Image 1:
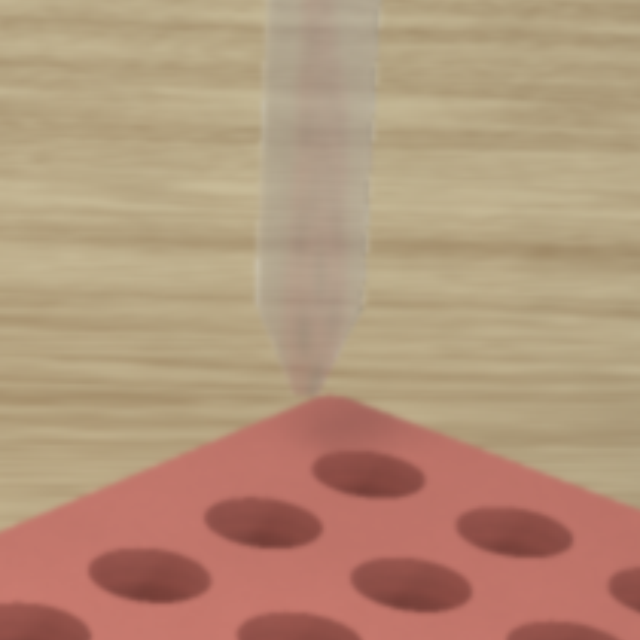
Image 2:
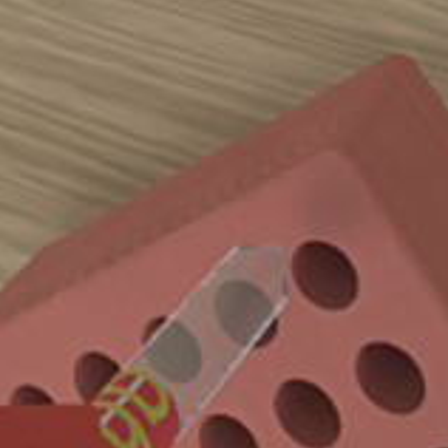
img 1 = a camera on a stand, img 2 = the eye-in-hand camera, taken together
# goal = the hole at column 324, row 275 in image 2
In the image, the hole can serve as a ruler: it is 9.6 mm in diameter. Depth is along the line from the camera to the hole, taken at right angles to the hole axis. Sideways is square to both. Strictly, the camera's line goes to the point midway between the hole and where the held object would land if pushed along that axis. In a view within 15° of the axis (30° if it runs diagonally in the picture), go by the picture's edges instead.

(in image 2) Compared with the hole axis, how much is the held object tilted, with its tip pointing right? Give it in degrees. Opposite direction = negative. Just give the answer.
4
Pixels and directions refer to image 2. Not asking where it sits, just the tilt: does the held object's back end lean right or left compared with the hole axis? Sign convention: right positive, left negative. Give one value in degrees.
-4
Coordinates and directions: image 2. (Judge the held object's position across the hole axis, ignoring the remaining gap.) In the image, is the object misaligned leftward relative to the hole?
Yes
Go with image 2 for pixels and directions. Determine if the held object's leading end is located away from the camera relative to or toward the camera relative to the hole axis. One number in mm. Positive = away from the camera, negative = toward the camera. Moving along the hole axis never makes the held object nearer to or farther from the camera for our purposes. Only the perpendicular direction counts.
-1.5
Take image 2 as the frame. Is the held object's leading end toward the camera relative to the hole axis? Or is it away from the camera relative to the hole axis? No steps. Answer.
Toward
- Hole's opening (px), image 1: x=368, y=474
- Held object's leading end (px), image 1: x=305, y=391
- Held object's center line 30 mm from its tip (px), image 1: x=321, y=41
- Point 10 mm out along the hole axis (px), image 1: x=383, y=362
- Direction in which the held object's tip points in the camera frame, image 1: [-0.01, 0.89, 0.46]
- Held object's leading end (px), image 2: x=277, y=253
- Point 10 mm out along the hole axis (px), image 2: x=304, y=311
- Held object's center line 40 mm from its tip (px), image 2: x=148, y=406
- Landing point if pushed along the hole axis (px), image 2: x=289, y=235
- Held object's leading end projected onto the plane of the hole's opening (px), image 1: x=297, y=453
